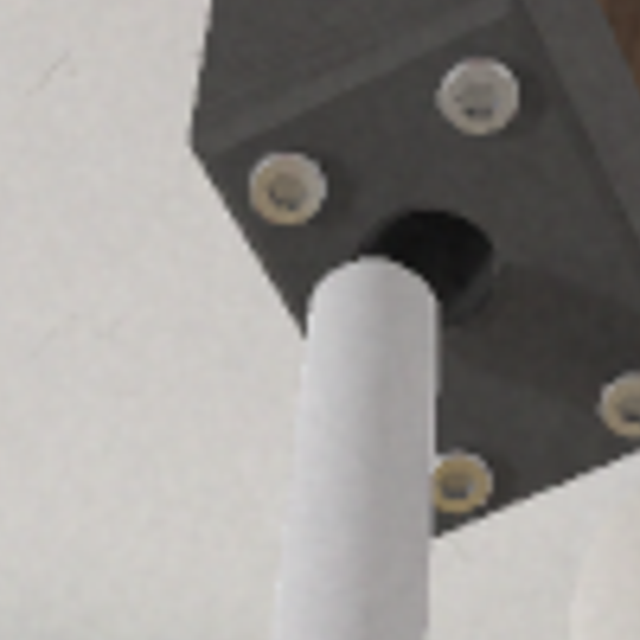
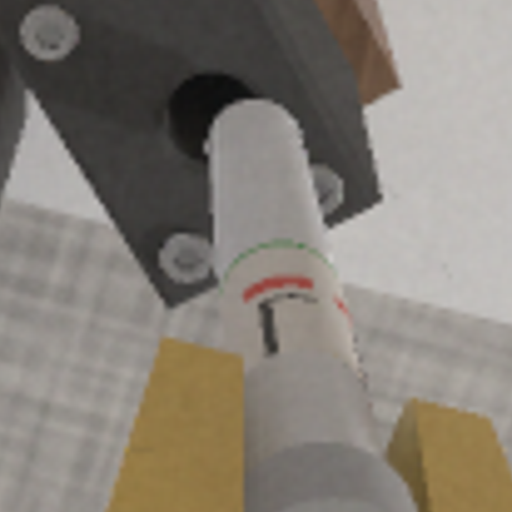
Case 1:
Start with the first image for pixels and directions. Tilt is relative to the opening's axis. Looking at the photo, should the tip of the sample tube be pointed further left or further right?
It should be pointed further left.

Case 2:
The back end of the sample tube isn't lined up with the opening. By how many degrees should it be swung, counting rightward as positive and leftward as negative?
+1.9°

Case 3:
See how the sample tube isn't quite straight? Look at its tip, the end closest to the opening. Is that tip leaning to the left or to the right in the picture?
Right

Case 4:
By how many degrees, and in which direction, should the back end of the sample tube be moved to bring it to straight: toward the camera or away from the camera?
3.4°, toward the camera

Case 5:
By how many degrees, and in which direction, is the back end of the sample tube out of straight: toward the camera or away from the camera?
3.4°, away from the camera

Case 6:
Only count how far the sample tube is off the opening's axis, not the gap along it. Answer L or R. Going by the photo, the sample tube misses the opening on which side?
L

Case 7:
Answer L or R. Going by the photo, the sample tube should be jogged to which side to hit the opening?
R
